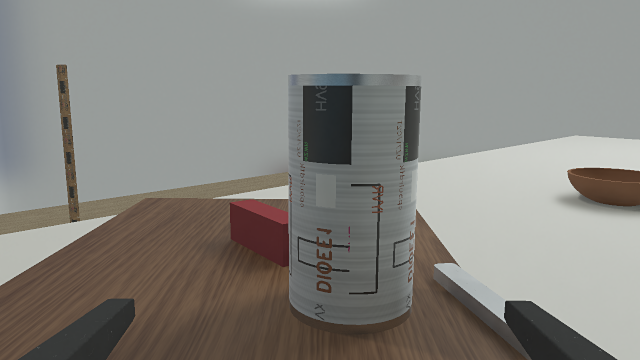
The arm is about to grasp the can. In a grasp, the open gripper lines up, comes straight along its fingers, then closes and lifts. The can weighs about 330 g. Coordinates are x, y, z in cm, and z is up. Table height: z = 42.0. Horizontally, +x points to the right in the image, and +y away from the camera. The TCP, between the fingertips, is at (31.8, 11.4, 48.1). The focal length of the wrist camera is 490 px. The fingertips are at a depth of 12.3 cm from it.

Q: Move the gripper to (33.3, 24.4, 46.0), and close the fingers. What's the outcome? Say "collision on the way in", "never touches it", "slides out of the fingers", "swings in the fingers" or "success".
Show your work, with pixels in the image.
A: Open fingertips: (257, 235) and (436, 236)
Their height above the table: 4.0 cm
Way in: clear.
The fingers overlap it by 2.9 cm from their tips.
Width at the pads: 6.4 cm
Once gripped, the pads press on it about 10° from head-on.
Weight: about 330 g
Center of mass: (352, 195)
The pads can hold that.
Answer: success
